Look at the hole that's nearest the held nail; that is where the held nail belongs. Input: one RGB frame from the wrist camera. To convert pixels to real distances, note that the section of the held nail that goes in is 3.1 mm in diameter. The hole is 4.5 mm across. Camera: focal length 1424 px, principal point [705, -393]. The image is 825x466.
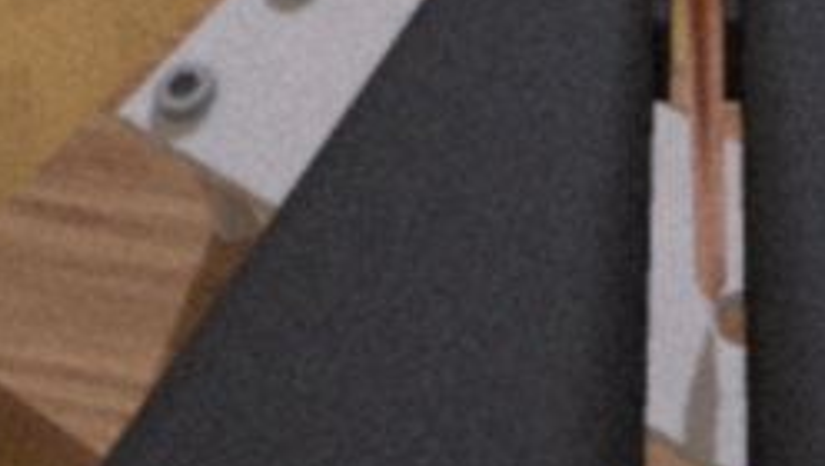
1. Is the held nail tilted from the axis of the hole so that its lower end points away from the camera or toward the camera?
Toward
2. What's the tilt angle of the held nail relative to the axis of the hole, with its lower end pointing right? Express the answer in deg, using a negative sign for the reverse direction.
1
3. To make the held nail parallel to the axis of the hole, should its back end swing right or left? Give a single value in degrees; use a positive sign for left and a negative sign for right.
-1
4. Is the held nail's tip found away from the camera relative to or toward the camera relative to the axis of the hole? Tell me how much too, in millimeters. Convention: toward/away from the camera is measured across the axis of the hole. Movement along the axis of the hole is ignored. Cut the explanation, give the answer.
1 mm away
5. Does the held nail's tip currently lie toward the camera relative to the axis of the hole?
No
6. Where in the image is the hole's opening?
[739, 320]
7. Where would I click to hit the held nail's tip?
[712, 302]
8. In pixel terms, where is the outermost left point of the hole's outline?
[716, 319]
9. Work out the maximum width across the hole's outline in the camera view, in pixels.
48
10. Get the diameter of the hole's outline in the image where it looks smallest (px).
46
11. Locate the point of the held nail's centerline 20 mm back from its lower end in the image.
[708, 187]
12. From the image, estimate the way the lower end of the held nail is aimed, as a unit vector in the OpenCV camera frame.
[0.02, 0.80, 0.60]
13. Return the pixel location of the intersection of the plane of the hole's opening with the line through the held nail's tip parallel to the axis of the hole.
[711, 309]
